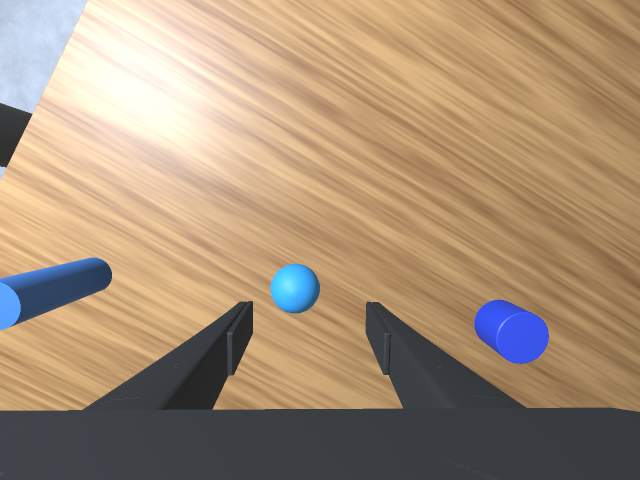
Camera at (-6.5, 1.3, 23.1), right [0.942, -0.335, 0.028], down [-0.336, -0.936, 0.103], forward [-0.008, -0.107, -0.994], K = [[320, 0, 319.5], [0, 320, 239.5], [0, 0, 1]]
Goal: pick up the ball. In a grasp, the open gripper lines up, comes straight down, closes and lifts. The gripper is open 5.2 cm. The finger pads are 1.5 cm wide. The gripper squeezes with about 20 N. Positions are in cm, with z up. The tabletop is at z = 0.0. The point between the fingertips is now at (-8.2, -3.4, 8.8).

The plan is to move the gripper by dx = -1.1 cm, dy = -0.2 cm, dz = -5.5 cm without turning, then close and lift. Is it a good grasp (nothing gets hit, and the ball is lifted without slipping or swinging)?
No.

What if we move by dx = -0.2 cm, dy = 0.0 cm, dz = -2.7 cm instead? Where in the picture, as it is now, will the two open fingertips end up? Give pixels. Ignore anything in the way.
(259, 300) and (354, 301)

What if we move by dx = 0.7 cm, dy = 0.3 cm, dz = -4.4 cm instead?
(275, 283) and (362, 283)

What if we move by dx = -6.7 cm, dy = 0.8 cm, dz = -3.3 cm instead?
(146, 323) and (240, 323)

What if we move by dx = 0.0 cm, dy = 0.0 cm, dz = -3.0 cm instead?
(262, 298) and (356, 299)

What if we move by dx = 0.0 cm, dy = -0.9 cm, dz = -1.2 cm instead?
(263, 324) and (366, 324)

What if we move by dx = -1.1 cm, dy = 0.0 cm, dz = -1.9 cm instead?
(239, 311) and (338, 311)

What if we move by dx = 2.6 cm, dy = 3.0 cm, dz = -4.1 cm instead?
(289, 230) and (378, 231)
